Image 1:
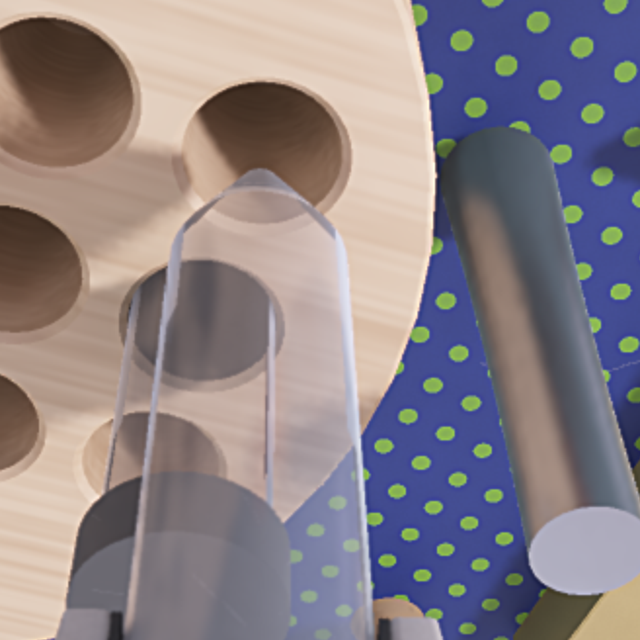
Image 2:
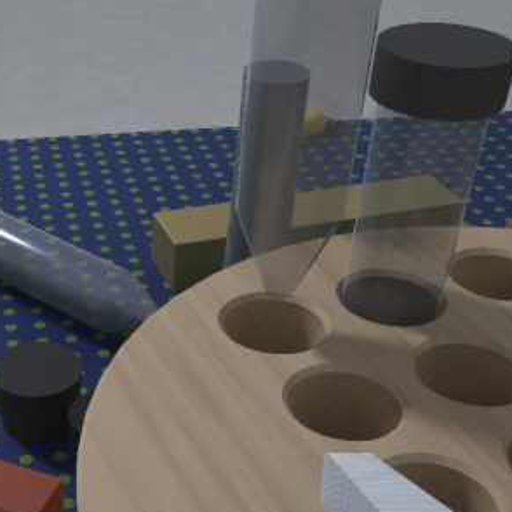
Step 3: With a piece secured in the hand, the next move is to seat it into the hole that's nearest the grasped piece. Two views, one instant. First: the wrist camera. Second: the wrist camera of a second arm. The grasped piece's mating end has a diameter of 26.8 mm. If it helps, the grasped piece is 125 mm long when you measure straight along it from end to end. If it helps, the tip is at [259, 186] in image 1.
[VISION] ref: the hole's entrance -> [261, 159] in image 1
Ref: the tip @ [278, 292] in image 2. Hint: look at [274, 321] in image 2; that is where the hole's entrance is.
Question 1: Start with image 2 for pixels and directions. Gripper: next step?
It's lined up and straight, so slide it straight in.
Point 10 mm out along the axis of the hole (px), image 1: [261, 189]
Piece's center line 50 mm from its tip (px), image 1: [255, 376]
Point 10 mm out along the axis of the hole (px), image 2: [278, 289]
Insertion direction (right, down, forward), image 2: [0.00, 0.77, 0.64]
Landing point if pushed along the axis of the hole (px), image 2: [274, 322]
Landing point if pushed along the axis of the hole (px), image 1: [260, 159]
